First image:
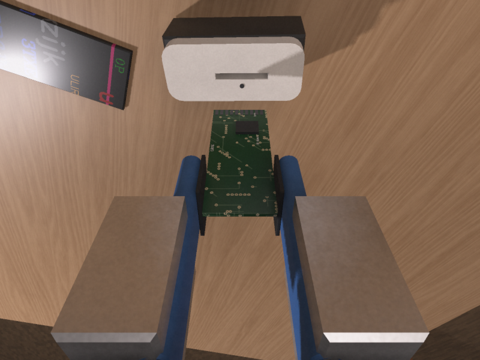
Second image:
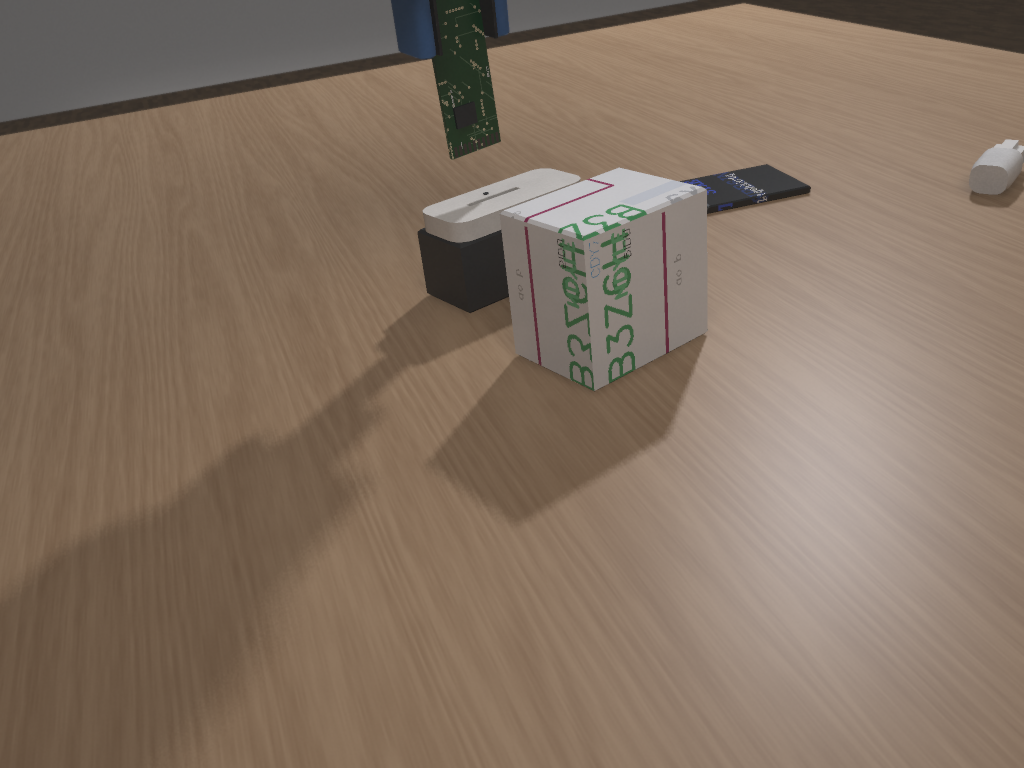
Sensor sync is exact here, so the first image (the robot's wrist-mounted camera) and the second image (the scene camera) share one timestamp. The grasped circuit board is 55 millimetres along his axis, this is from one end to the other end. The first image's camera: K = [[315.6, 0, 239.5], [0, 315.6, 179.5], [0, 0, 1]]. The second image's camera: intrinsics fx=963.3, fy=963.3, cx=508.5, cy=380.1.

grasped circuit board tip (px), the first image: (239, 111)
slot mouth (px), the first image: (241, 76)
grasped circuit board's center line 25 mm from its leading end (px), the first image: (239, 149)
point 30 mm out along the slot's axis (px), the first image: (237, 114)
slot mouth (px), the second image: (493, 196)
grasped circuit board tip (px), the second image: (475, 150)
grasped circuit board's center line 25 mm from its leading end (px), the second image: (463, 79)
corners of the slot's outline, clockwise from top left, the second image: (466, 204), (515, 186), (519, 188), (470, 205)
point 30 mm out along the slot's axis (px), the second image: (483, 112)
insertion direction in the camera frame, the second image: [0.11, 0.87, 0.49]
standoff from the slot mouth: 15.4 mm
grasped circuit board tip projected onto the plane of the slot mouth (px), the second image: (481, 192)
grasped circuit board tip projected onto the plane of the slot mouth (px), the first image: (241, 92)
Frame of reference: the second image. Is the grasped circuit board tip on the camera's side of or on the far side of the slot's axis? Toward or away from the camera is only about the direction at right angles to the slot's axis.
far side
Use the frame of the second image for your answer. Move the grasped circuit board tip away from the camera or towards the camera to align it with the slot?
towards
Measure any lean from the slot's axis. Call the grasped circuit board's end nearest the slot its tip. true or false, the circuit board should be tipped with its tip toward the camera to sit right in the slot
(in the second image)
true
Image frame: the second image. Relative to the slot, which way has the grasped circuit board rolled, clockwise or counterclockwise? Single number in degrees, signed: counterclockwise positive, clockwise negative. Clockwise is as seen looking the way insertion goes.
-2
